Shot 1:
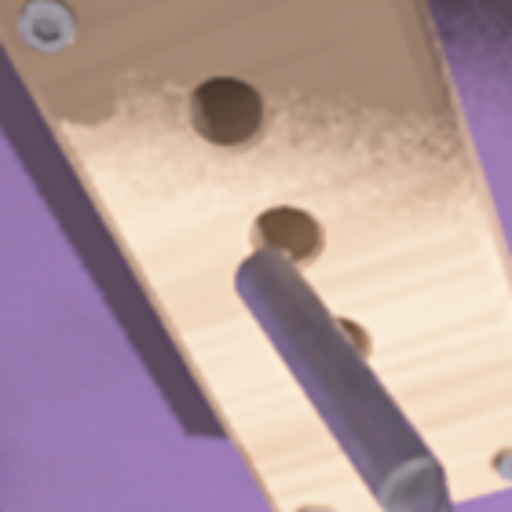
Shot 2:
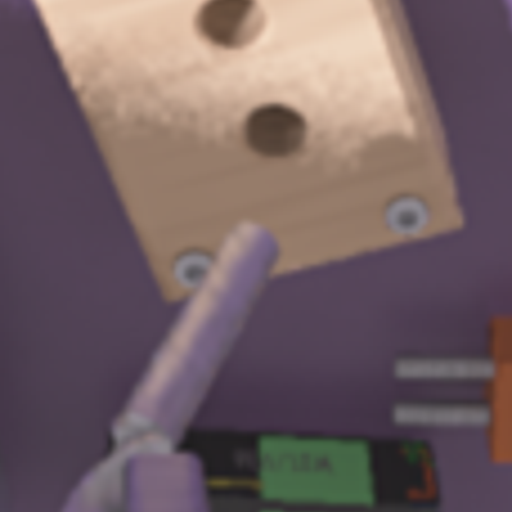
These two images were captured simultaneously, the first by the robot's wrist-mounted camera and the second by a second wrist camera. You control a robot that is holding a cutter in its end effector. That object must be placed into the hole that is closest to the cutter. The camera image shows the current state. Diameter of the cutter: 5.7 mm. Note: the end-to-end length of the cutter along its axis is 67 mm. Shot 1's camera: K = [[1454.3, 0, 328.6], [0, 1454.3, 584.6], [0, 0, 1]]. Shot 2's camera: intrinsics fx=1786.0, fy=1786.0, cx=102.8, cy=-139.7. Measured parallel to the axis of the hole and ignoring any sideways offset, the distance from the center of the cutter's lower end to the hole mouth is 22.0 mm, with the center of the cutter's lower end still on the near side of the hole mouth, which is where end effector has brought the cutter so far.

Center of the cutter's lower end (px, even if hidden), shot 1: (261,272)
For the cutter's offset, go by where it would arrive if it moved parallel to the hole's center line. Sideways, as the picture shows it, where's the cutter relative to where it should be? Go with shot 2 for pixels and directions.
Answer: Too far left
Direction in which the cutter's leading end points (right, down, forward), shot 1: [-0.41, -0.68, 0.61]
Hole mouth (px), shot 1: (225,115)
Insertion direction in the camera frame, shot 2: [0.05, -0.43, 0.90]
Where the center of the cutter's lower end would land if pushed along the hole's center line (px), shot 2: (250,120)
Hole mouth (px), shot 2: (275,134)
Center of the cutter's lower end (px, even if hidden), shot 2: (255,243)
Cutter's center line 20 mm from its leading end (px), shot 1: (358,410)
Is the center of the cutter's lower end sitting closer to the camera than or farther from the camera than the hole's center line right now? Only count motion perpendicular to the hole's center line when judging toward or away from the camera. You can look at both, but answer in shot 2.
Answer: Closer
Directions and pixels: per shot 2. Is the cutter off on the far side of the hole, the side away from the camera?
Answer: No
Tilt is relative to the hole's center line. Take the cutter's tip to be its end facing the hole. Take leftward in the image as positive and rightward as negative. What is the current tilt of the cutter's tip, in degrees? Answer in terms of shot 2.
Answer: -21°
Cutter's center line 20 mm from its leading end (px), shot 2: (182,370)
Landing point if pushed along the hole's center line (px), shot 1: (256,131)
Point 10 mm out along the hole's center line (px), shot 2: (279,187)
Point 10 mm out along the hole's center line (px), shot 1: (225,175)
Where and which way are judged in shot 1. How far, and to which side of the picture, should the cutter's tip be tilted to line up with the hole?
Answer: 21° to the right
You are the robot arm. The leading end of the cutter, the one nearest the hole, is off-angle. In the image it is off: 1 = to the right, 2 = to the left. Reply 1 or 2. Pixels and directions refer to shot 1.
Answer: 2
